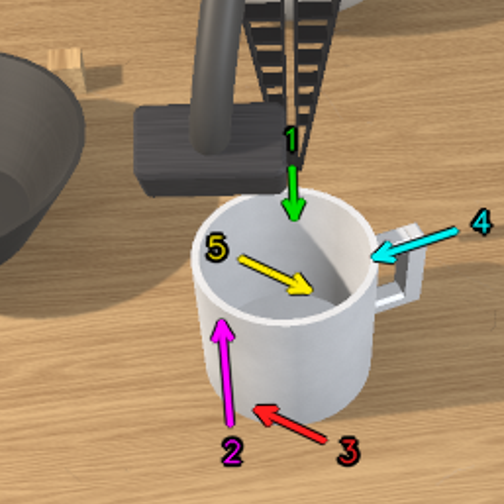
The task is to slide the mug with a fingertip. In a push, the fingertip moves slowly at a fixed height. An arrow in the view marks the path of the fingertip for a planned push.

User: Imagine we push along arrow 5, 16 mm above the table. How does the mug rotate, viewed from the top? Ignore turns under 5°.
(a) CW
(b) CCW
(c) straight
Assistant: a
